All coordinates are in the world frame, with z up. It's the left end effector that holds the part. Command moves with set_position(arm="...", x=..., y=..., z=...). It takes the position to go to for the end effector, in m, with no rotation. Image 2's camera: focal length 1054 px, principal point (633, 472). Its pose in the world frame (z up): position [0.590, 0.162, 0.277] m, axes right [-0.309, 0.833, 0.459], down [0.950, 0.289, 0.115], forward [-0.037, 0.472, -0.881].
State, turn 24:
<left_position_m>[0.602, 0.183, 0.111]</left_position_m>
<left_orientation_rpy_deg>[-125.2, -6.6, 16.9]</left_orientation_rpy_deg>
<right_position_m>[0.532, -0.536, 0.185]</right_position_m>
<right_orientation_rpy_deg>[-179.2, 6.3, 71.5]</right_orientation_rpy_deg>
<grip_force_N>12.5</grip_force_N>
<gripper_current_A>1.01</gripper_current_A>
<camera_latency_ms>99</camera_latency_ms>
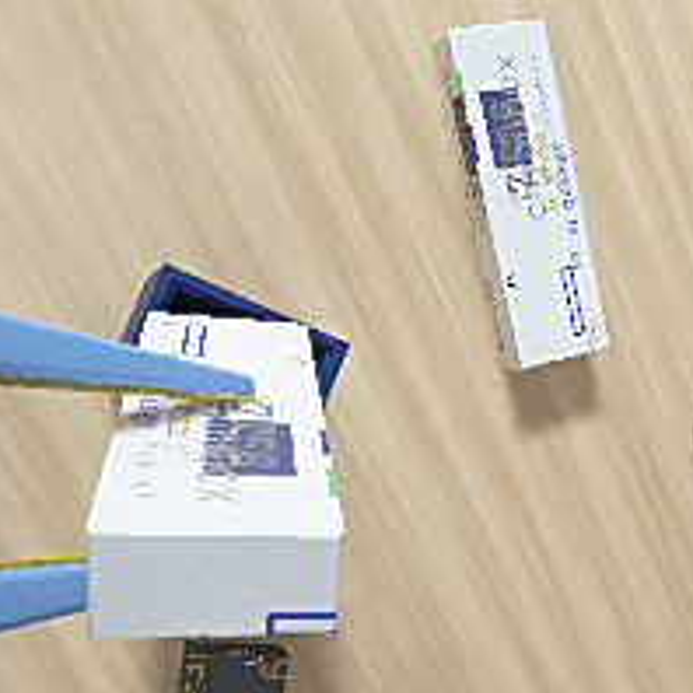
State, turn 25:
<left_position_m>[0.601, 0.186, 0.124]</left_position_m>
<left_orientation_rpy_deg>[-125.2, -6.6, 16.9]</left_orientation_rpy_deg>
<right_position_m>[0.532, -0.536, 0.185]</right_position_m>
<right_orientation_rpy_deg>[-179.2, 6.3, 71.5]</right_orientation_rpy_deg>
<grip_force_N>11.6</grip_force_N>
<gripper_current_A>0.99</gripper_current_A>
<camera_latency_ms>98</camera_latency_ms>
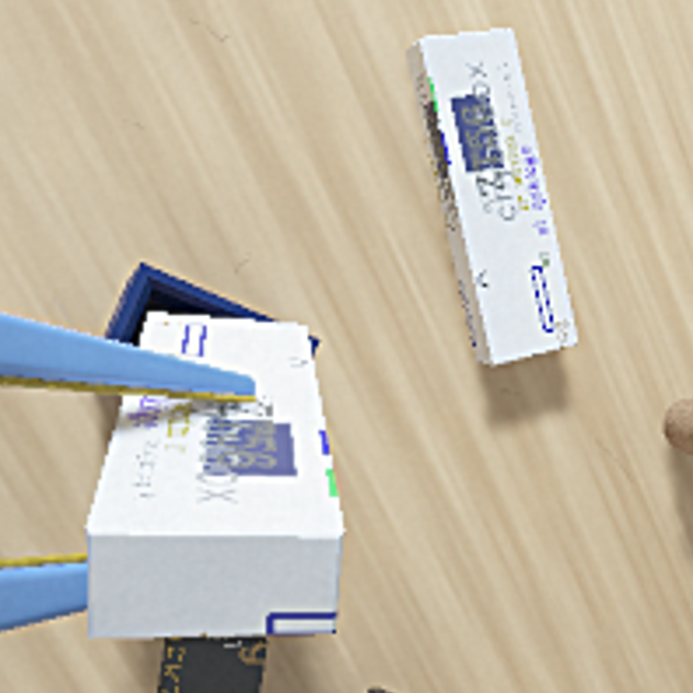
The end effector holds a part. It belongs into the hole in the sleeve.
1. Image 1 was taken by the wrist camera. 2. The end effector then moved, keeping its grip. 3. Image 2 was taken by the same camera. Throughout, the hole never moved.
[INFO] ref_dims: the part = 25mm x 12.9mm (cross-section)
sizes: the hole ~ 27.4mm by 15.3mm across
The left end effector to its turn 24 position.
set_position(arm="left", x=0.602, y=0.183, z=0.111)
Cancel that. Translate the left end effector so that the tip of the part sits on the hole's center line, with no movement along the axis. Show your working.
Now at [0.601, 0.186, 0.124]
Move by [0.001, -0.001, 0.000]
x: 0.601 + 0.001 = 0.602
y: 0.186 - 0.001 = 0.185
z: 0.124 + 0.000 = 0.124
Final answer: set_position(arm="left", x=0.602, y=0.185, z=0.124)
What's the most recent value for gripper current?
0.99 A
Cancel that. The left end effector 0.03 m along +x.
set_position(arm="left", x=0.631, y=0.186, z=0.124)
